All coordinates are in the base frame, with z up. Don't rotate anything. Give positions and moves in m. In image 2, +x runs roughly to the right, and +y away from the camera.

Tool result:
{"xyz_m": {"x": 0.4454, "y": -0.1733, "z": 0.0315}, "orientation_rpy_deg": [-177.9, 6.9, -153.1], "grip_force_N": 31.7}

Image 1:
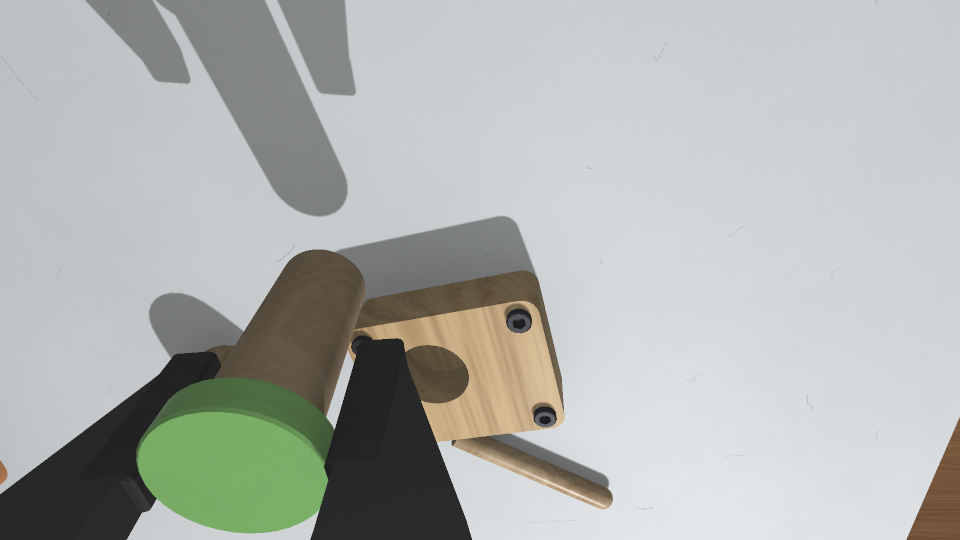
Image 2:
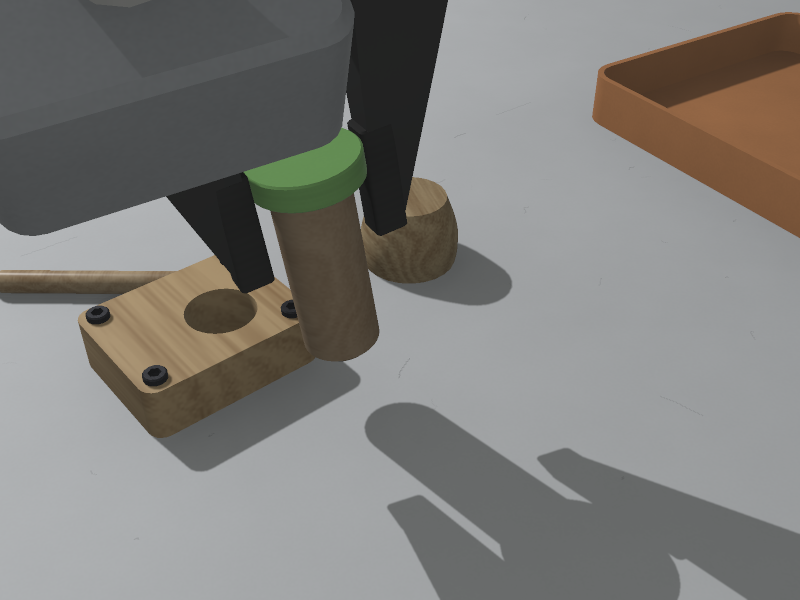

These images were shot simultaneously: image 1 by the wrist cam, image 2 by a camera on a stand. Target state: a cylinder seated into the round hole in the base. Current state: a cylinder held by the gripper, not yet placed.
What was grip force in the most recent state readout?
31.7 N

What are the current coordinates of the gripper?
{"x": 0.4454, "y": -0.1733, "z": 0.0315}

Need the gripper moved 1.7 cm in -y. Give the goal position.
{"x": 0.4454, "y": -0.1903, "z": 0.0315}
